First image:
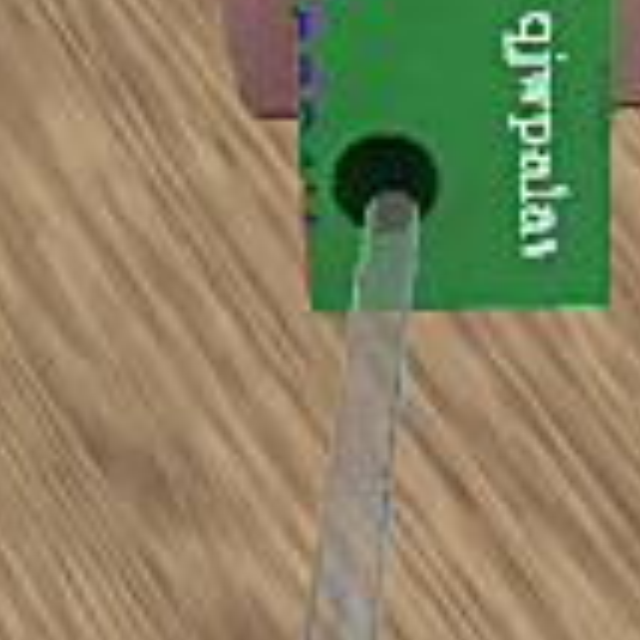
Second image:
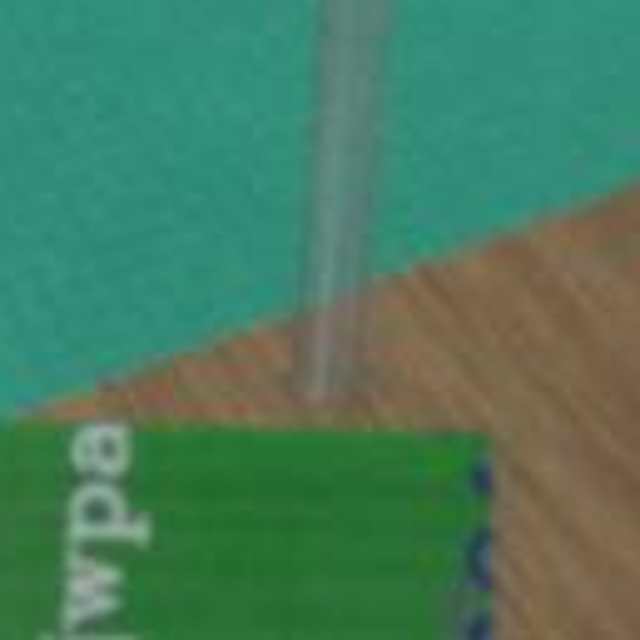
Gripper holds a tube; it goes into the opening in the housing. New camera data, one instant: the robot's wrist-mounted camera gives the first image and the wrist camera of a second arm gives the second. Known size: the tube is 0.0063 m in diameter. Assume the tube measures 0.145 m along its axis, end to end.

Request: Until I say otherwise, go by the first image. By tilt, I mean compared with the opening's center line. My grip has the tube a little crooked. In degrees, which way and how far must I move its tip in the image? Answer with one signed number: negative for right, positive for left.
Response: 3.1°
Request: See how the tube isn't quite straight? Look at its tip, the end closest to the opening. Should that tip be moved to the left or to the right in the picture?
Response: Left
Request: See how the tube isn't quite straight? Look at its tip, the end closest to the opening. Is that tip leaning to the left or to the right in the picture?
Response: Right
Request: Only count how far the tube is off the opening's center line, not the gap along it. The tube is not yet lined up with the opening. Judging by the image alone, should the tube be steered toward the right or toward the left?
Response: Toward the left
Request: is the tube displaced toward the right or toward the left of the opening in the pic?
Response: toward the right
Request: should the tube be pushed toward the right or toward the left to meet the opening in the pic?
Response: toward the left
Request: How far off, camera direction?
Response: 2.8 mm too far from the camera.
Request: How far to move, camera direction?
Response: 2.8 mm toward the camera.
